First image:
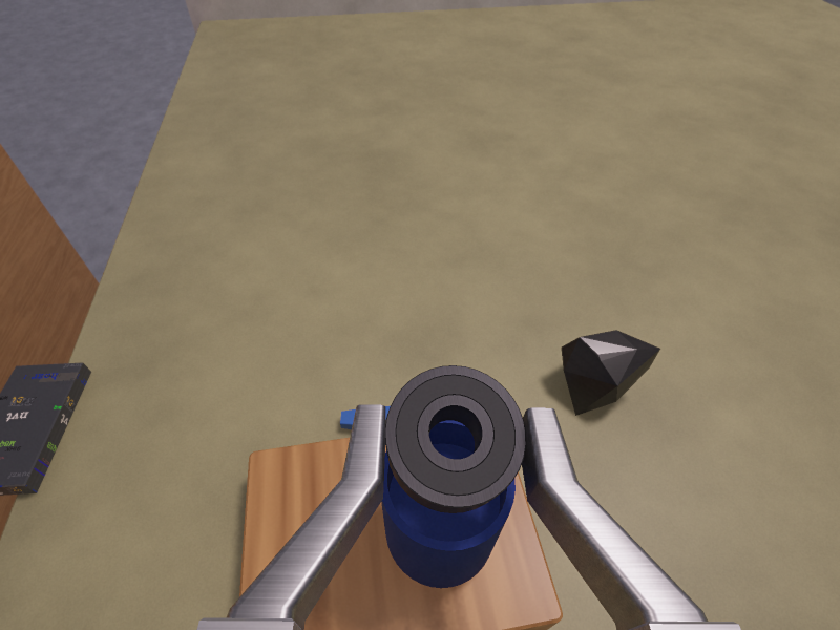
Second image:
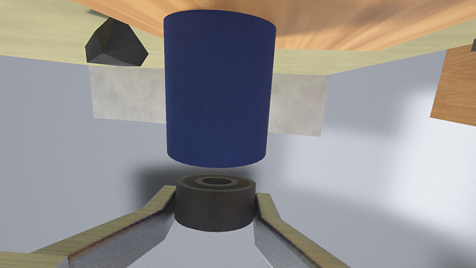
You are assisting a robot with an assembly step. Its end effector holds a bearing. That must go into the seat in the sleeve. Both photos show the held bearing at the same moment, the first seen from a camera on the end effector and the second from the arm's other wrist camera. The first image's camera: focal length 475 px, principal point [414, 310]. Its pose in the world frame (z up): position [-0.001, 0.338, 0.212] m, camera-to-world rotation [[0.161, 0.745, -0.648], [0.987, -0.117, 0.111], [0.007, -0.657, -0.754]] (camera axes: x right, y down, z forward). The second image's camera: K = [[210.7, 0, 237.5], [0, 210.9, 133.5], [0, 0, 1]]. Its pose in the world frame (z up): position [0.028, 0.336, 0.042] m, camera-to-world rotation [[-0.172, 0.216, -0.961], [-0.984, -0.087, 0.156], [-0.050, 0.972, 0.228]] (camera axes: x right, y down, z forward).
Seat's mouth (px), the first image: [447, 477]
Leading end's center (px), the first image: [450, 444]
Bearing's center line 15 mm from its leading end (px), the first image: [455, 432]
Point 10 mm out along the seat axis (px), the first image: [449, 463]
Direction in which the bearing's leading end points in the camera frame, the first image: [-0.01, 0.46, 0.89]
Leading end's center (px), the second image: [216, 181]
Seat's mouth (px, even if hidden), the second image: [217, 149]
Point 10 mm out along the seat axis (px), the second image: [216, 171]
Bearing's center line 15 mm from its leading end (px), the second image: [215, 213]
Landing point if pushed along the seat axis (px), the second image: [217, 147]
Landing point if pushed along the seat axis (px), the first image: [447, 467]

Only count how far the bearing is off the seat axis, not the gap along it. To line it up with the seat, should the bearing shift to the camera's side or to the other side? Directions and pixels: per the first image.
the camera's side

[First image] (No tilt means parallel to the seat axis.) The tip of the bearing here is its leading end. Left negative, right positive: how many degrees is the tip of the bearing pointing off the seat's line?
-3°

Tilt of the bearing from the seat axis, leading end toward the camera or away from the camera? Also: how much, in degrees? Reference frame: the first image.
Away, 13°

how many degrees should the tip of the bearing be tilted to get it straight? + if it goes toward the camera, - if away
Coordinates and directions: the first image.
+13°

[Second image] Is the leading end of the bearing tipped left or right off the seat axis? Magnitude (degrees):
Right, 2°

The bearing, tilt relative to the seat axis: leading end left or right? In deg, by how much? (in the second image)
Right, 2°
